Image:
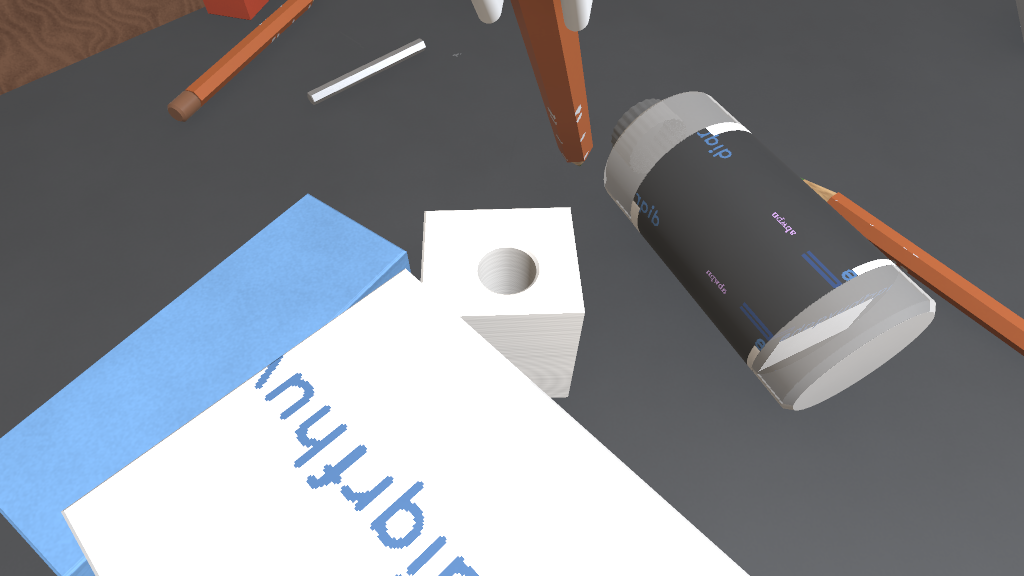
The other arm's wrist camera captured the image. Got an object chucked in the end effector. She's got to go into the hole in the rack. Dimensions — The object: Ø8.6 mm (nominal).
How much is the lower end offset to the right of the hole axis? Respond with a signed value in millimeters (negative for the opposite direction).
+16.6
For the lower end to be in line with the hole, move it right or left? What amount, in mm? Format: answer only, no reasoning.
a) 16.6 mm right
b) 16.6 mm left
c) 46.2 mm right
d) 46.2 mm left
b
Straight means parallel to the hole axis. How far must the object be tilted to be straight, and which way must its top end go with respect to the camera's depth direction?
33 degrees, top end away from the camera
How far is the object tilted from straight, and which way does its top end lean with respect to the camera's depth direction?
33 degrees, top end toward the camera
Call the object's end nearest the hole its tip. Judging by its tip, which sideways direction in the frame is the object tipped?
Right
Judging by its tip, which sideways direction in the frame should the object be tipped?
Left
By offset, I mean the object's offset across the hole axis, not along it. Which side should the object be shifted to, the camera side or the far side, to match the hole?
The camera side, 36.7 mm.
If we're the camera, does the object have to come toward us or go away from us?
toward us
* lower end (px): (579, 164)
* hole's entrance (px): (506, 268)
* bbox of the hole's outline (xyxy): [477, 245, 536, 292]
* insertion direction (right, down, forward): [0.00, 0.58, 0.81]
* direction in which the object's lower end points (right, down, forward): [0.19, 0.06, 0.98]
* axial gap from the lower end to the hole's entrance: 1.9 mm
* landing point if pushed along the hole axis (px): (578, 169)
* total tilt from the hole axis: 34°
